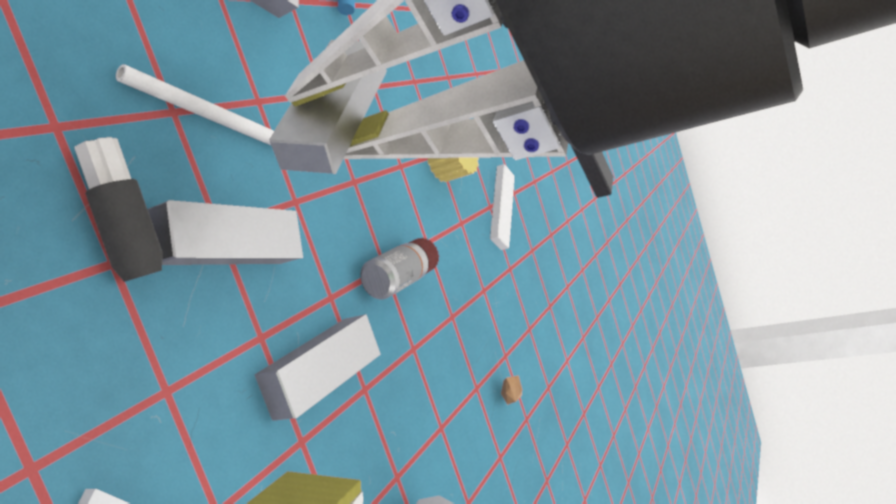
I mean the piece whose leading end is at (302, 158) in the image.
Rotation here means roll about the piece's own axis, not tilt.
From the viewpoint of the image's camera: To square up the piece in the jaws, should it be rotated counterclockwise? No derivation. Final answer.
yes

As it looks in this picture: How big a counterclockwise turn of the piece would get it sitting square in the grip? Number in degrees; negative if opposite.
+23.4
